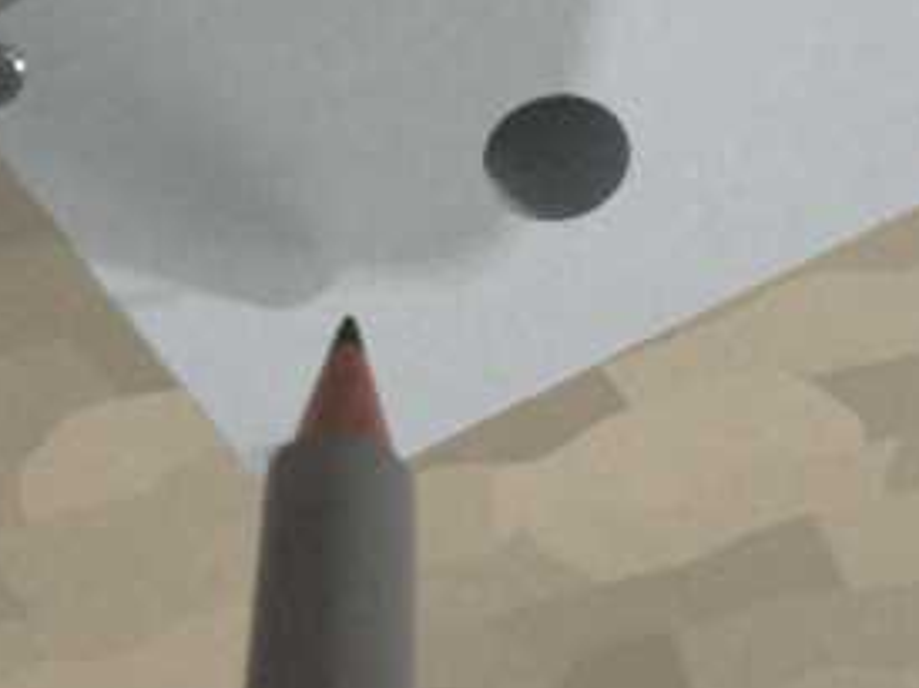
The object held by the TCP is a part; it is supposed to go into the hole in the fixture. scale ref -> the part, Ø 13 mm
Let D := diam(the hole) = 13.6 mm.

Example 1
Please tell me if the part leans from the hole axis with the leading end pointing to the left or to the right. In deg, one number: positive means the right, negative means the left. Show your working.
Leading end at (349, 320)
30 mm back along its center line: (337, 547)
If it were straight, that would be at (376, 521)
The difference has a component of 44.9 px to the left
At about 12.32 px/mm, that's 44.9 / 12.32 = 3.6 mm
Its rear end leans asin(3.6 / 30) = 7° that way, so its leading end points to the right
Answer: 7
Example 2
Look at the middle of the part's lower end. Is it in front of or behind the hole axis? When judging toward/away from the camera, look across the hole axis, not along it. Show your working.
Leading end at (349, 320), hole at (556, 159)
Gap along the axis ≈ 7.6 mm
Pushed straight in, it lands at (343, 278)
Its miss has a component of 71.3 px away from the viewer
Scale that way ≈ 8.96 px/mm
Offset = 71.3 / 8.96 = 8.0 mm
Answer: Behind
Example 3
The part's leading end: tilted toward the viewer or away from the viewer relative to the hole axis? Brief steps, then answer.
If it were straight, the part would be seen about 33° from end-on
It's seen about 38° from end-on
Its rear end leans 38 - 33 = 5° away from the viewer, so its leading end points toward the viewer
Answer: Toward
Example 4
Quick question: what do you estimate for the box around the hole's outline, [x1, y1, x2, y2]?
[483, 94, 630, 221]
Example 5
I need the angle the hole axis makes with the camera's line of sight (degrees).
30
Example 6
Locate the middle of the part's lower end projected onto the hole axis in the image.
(570, 198)
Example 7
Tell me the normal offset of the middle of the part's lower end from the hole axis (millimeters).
23.6
